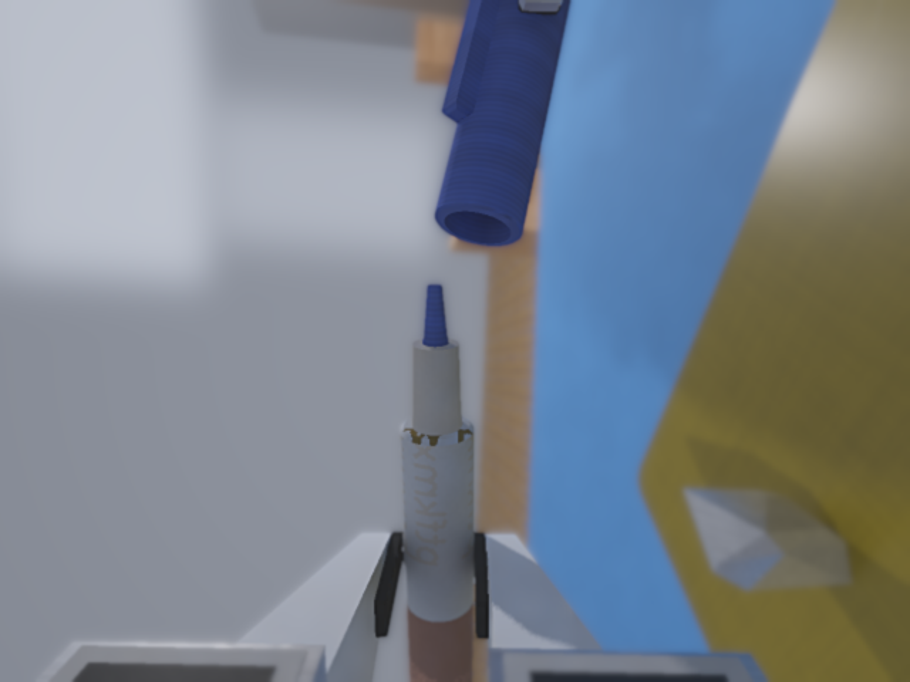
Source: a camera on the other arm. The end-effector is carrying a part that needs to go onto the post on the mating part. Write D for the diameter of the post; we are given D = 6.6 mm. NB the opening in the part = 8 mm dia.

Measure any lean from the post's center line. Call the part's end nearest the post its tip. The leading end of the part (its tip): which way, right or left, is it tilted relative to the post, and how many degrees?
Left, 12.8°
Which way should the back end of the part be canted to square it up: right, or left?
It should be canted left.
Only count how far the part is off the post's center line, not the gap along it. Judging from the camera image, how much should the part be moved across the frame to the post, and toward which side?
5.1 mm toward the left
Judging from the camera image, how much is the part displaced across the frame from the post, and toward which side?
5.1 mm toward the right
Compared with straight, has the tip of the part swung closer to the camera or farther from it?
closer
